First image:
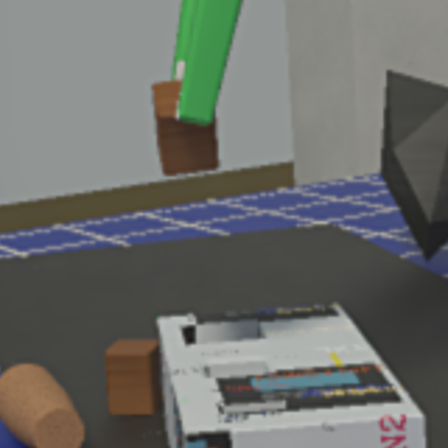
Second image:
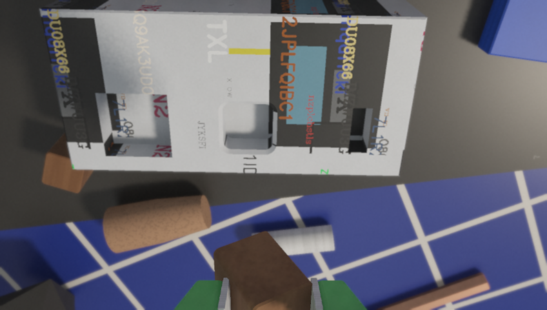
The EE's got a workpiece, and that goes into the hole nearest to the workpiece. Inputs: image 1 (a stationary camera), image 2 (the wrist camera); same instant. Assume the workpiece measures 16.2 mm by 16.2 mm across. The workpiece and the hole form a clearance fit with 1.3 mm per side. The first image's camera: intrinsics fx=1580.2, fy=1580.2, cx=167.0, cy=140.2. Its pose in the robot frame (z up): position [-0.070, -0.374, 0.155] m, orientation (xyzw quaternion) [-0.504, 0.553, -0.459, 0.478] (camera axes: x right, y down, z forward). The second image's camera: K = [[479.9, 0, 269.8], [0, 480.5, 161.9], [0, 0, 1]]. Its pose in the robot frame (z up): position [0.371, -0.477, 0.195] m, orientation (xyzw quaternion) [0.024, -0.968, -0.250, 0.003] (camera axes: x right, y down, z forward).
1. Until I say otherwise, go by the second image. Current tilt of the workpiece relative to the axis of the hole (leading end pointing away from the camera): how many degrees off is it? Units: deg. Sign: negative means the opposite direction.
0
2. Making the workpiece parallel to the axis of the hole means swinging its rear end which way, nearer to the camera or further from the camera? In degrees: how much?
0°
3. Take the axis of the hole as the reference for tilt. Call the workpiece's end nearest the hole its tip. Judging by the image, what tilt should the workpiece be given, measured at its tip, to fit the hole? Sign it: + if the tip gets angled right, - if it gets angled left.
30°
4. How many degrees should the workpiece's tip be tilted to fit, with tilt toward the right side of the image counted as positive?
30°
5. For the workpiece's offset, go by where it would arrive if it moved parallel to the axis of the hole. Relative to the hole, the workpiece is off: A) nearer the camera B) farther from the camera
B
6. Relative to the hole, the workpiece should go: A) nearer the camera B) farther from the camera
A
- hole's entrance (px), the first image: (236, 366)
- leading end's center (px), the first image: (188, 157)
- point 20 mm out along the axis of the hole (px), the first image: (232, 299)
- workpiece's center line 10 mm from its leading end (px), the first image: (185, 129)
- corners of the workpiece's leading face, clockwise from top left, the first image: (158, 144), (210, 137), (218, 170), (164, 177)
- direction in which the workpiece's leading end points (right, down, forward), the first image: [0.07, 0.79, 0.61]
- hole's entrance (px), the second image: (247, 128)
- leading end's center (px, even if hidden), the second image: (241, 261)
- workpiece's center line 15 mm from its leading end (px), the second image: (269, 299)
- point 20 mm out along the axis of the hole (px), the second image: (245, 154)
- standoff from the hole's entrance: 62.3 mm
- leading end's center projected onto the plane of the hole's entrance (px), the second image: (250, 152)
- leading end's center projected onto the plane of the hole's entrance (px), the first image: (202, 370)
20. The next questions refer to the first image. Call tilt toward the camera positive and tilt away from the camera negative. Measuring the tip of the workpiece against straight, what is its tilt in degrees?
-30°
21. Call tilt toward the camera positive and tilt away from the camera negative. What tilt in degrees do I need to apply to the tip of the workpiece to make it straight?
+30°
